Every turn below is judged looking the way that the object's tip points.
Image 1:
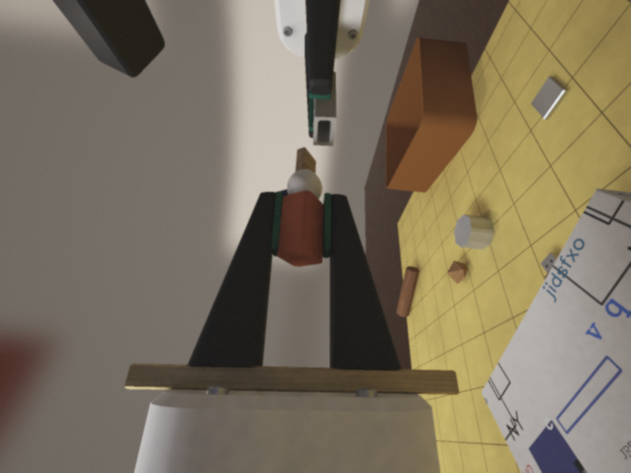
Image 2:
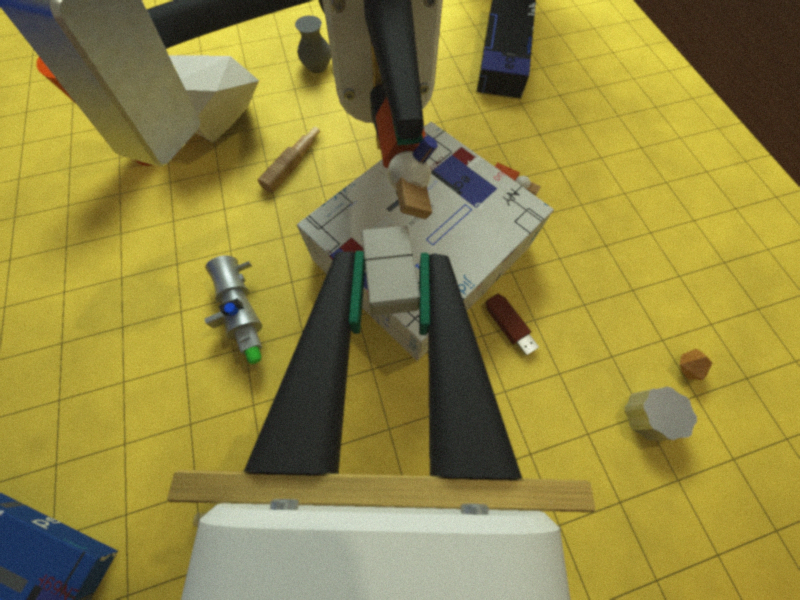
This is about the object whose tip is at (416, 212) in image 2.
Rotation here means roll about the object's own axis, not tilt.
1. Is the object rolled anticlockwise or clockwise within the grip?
anticlockwise
